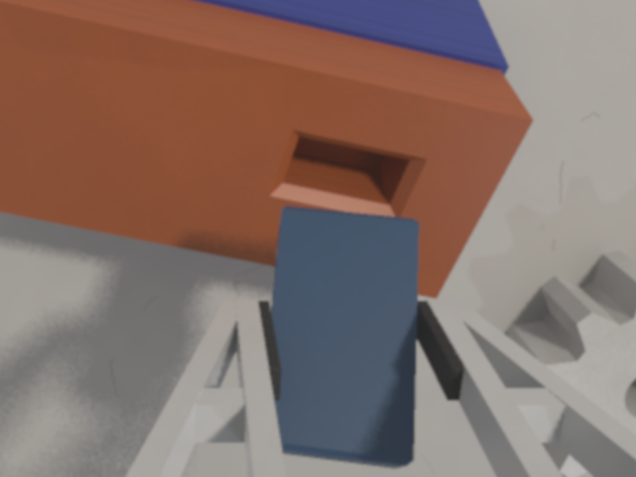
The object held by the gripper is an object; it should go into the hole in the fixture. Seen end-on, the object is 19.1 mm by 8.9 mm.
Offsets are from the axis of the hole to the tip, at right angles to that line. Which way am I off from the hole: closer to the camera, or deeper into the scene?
Closer to the camera.
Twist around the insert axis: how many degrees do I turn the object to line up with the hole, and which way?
12.8°, clockwise
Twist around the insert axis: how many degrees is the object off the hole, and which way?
12.8°, counterclockwise
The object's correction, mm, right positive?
1.5 mm
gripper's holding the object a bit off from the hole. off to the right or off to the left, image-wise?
to the left
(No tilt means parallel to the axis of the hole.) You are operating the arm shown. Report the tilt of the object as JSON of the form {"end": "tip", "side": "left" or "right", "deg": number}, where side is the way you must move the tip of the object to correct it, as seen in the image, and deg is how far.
{"end": "tip", "side": "left", "deg": 14.1}
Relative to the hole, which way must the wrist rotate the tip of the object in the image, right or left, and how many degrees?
Left, 14.1 degrees
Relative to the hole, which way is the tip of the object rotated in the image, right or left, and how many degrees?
Right, 14.1 degrees
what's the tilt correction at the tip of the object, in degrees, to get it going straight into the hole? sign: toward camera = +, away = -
-31.1°
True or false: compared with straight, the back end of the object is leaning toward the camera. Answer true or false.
false
